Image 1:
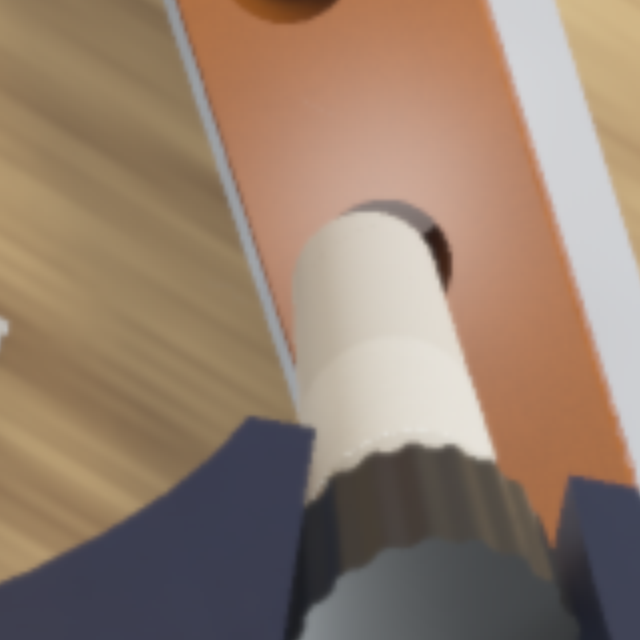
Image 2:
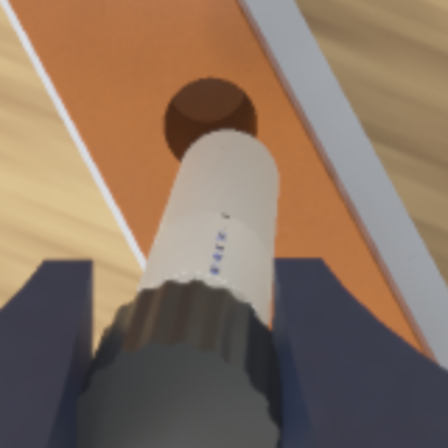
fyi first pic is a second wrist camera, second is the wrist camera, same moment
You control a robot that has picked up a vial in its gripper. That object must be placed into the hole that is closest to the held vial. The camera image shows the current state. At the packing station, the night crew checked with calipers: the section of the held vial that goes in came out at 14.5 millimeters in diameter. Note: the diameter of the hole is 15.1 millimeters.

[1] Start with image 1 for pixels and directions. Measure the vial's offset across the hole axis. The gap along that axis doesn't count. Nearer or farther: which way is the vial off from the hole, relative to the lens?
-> Nearer

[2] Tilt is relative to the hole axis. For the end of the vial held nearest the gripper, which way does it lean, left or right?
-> right

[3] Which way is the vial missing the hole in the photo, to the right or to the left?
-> It's missing it to the left.

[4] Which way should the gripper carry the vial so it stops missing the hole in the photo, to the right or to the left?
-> It should carry it to the right.
